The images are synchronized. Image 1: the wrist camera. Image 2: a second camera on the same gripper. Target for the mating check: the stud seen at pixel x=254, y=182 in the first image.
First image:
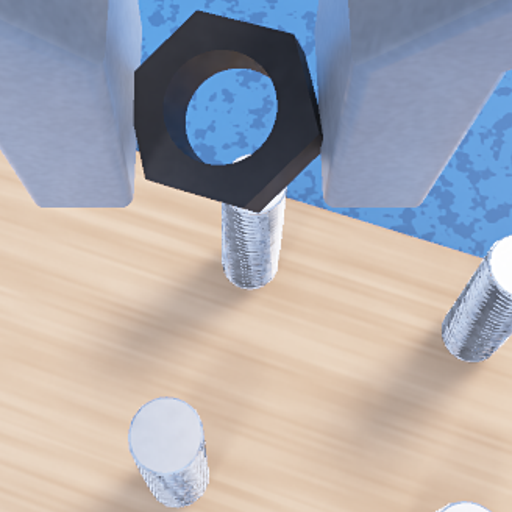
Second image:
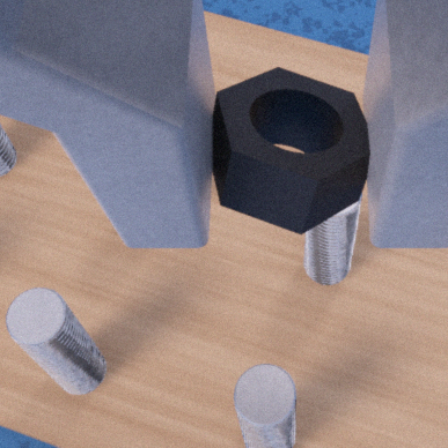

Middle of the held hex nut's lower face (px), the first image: [237, 120]
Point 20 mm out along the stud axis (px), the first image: [258, 119]
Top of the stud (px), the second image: [264, 394]
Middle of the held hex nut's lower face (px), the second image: [281, 175]
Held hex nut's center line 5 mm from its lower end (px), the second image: [290, 143]
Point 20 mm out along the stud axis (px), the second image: [261, 360]
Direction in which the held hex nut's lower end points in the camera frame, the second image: [-0.20, 0.74, 0.65]
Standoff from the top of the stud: 46.9 mm
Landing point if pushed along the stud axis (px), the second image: [284, 306]
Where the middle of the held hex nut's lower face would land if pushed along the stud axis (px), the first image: [234, 275]

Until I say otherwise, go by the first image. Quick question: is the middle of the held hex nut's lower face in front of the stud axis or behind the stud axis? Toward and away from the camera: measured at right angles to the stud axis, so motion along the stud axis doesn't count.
In front

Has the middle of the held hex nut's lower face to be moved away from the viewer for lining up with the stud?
Yes

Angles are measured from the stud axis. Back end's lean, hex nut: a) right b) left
b

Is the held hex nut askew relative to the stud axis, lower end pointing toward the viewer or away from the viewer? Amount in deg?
19.2° away

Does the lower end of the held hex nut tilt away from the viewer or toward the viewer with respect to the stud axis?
Away
